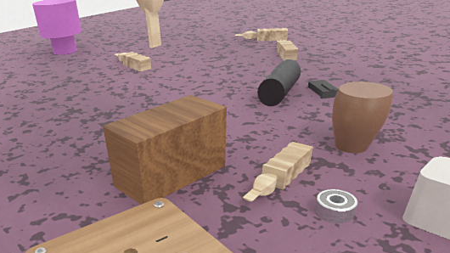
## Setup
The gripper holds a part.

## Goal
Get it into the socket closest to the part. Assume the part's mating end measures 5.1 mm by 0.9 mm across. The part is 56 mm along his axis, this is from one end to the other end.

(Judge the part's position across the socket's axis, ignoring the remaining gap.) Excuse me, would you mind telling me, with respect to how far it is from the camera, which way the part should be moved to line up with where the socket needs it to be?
Nearer the camera

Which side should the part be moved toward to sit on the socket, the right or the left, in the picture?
left
